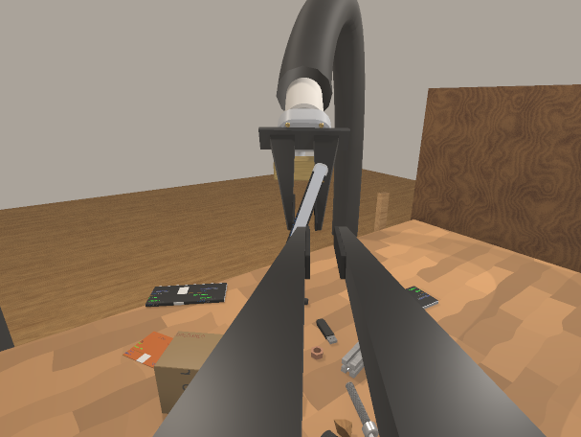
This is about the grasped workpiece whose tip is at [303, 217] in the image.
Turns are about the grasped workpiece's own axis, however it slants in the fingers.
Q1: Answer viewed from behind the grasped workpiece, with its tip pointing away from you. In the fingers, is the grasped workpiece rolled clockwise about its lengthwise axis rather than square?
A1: no
